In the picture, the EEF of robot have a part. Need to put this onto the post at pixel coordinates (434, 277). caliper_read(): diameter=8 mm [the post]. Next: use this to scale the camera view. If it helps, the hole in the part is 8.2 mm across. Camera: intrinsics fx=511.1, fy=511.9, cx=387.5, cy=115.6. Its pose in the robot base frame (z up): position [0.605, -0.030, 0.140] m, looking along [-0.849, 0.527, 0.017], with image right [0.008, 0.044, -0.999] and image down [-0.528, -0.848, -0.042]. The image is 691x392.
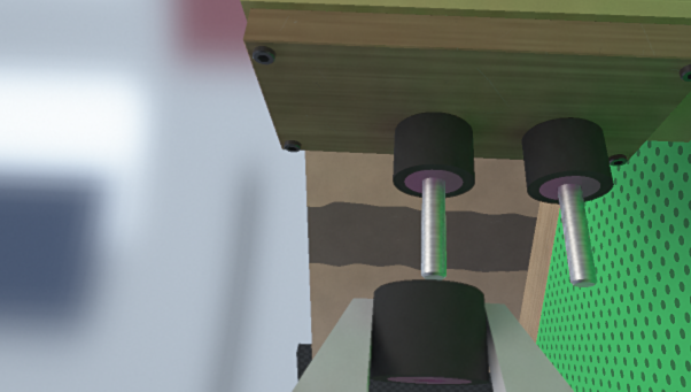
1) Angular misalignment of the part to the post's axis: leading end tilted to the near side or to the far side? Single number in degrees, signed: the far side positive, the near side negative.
-0.8

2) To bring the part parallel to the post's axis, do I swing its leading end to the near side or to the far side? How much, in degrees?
0.8° to the far side

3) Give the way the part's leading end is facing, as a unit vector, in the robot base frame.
[0.01, 1.00, 0.01]

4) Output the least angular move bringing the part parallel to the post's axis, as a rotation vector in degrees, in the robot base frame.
[-1, 0, 1]

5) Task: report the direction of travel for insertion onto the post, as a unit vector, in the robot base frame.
[0.00, 1.00, 0.00]

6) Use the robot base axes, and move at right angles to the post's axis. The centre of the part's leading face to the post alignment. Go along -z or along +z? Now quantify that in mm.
3.7 mm -z

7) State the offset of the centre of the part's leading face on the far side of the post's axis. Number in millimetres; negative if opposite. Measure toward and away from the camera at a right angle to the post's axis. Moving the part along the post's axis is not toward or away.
-26.3

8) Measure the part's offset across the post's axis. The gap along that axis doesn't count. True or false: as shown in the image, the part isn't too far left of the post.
False

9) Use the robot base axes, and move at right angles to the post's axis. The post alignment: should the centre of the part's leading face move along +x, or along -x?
-x

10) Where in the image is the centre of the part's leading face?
(428, 292)

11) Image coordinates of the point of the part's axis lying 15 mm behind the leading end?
(428, 354)

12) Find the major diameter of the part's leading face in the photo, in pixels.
110

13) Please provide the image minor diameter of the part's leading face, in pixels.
25

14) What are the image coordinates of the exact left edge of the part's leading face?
(374, 291)

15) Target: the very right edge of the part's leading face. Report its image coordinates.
(483, 293)

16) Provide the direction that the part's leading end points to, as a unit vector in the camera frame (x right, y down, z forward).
[0.03, -0.86, 0.52]

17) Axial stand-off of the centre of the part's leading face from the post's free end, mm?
10.6 mm

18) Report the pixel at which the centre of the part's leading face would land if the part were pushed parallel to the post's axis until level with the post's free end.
(428, 252)

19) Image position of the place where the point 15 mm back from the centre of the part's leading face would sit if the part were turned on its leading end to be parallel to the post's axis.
(428, 354)
